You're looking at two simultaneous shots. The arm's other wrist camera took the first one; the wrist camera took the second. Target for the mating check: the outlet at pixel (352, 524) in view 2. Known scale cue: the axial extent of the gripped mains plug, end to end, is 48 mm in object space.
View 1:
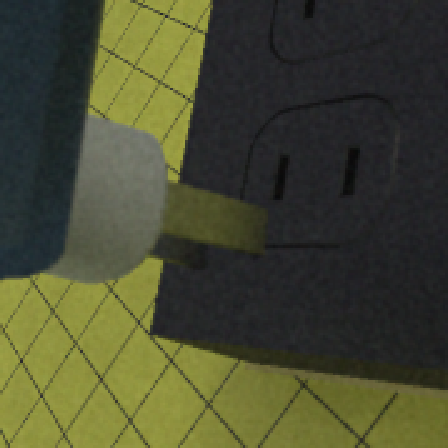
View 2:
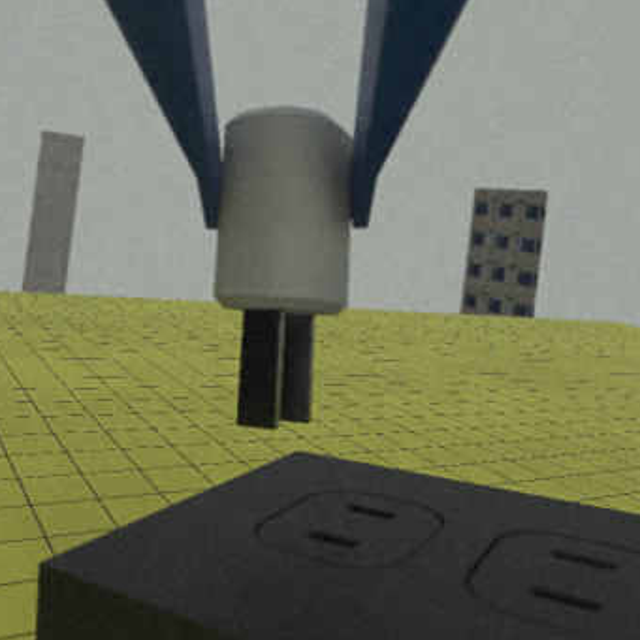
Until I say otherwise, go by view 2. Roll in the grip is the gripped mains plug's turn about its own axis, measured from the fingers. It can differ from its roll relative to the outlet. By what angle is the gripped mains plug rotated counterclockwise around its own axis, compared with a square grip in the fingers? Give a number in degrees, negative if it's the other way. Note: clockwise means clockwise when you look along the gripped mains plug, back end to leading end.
-24
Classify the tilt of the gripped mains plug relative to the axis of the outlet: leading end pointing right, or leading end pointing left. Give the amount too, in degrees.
left, 1°
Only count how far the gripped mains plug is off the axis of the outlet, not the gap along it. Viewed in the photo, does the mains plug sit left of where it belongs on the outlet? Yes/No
Yes
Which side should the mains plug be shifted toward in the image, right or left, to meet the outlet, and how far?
Right, 12 mm
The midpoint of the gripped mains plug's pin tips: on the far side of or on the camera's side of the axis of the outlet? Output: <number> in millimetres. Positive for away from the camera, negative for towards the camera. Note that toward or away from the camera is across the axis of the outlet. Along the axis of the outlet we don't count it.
7
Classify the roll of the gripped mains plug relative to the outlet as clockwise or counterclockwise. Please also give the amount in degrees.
counterclockwise, 7°
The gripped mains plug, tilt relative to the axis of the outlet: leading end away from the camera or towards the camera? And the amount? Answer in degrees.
towards, 7°
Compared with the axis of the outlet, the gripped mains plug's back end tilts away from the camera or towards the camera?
away
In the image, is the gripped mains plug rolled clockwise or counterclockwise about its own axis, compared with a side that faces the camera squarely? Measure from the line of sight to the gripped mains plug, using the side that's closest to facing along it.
clockwise
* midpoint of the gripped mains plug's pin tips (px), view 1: (234, 241)
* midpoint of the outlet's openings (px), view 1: (312, 173)
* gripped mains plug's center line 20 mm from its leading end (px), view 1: (107, 206)
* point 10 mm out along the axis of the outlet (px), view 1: (263, 152)
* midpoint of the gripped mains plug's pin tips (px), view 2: (275, 424)
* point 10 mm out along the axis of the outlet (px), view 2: (352, 452)
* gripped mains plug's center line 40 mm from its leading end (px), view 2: (287, 174)
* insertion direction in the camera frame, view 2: [-0.02, 1.00, -0.08]
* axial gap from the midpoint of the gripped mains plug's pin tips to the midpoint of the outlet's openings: 12 mm
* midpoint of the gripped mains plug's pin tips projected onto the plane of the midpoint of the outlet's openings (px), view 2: (273, 504)
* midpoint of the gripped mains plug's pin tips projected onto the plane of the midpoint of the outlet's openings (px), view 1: (296, 263)
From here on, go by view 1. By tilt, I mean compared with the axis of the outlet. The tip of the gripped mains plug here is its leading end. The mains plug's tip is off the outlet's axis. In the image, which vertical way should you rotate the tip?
Down
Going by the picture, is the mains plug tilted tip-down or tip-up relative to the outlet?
tip-up
